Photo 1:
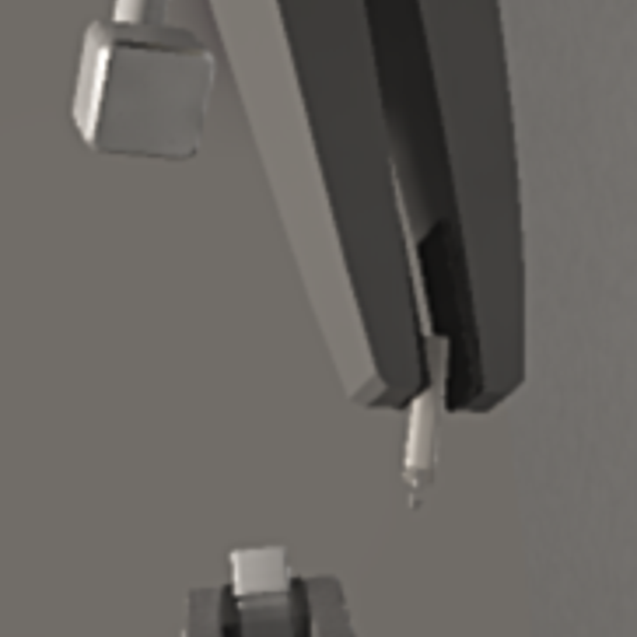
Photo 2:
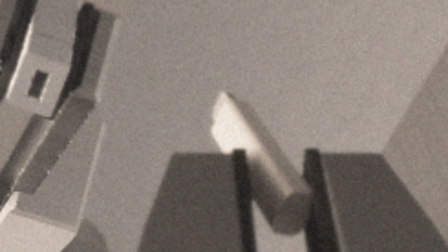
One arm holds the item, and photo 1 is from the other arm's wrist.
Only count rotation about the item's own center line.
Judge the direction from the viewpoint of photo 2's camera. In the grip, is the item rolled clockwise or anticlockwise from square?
clockwise
